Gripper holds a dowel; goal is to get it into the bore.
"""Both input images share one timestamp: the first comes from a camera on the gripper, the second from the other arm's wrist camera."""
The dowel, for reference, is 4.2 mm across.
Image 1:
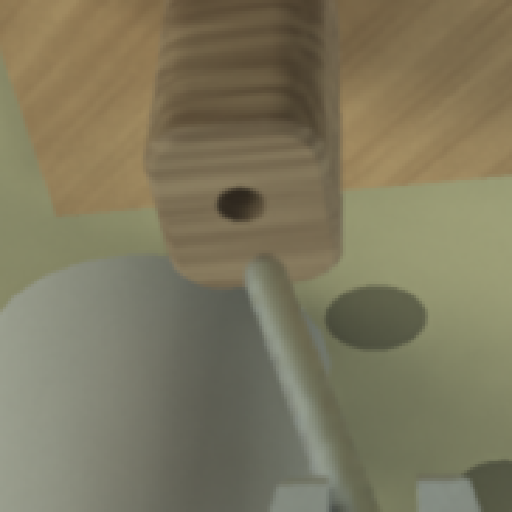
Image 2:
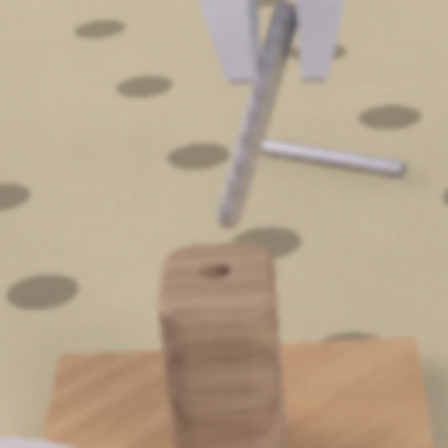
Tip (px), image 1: (259, 260)
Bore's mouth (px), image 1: (241, 205)
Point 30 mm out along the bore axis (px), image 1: (225, 472)
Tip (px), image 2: (225, 226)
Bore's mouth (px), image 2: (215, 271)
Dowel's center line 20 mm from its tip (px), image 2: (256, 118)
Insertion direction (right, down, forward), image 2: [0.09, 0.88, 0.47]
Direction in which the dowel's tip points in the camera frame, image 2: [-0.22, 0.84, 0.50]
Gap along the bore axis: 7.8 mm
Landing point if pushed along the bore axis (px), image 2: (229, 269)
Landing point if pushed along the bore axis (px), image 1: (262, 199)
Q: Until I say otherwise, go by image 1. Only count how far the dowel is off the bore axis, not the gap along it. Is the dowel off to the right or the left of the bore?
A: It's off to the right.
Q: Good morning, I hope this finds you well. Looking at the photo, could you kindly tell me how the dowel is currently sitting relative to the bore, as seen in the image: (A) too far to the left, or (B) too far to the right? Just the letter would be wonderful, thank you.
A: B
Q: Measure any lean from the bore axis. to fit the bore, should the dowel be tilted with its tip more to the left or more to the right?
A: right
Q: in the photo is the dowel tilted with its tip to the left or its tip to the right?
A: left
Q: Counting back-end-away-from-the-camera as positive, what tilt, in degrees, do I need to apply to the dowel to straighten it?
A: 2 degrees
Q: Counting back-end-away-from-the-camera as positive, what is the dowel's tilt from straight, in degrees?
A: -2 degrees
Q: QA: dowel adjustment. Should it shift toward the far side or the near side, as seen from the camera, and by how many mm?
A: Far side, 1.0 mm
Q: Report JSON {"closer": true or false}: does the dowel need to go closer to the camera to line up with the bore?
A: {"closer": false}
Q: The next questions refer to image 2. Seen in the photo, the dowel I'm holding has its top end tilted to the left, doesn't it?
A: No
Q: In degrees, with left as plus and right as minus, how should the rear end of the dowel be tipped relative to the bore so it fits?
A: +18°
